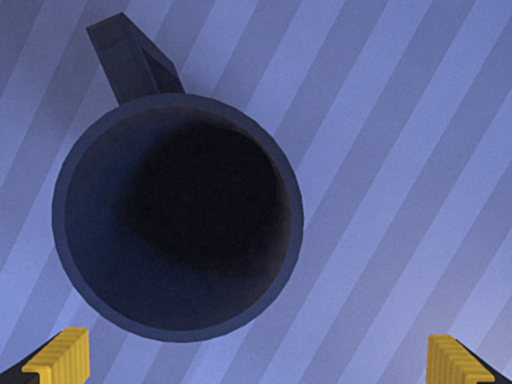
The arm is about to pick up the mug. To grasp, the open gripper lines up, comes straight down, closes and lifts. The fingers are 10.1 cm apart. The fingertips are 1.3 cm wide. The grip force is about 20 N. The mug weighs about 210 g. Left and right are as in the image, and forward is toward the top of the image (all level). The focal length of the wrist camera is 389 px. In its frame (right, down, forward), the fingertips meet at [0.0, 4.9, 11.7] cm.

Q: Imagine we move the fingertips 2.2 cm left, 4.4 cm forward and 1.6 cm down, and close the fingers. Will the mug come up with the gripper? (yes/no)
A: yes
